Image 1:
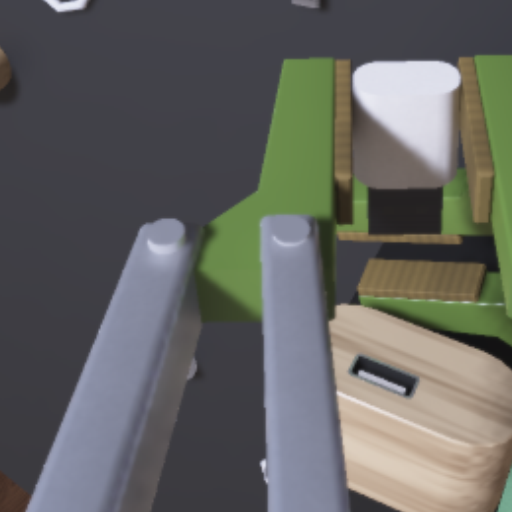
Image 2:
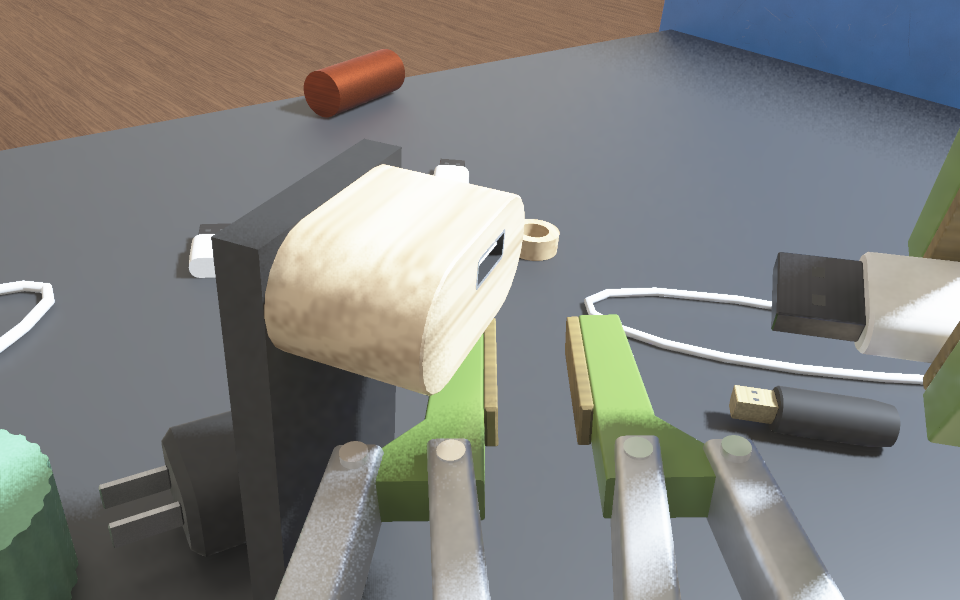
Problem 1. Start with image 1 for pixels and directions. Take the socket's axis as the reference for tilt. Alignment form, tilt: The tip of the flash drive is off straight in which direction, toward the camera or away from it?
The tip is off straight by 3° away from the camera.
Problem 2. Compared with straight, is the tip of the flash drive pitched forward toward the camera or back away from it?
The tip is pitched back away from the camera.
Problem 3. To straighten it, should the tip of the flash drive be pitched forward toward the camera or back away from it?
The tip should be pitched forward toward the camera.
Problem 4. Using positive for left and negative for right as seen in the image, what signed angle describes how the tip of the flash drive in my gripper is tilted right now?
-7°
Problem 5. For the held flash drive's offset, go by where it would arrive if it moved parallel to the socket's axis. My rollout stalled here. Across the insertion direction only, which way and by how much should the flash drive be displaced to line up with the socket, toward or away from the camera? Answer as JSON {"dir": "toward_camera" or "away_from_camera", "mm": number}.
{"dir": "away_from_camera", "mm": 6.4}
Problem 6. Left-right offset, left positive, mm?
1.5 mm
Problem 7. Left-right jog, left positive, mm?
-1.5 mm
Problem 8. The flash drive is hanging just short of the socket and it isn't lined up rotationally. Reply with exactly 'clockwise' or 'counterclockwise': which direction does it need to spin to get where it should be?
clockwise
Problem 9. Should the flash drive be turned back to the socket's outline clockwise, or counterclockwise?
clockwise
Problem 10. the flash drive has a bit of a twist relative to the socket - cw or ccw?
ccw
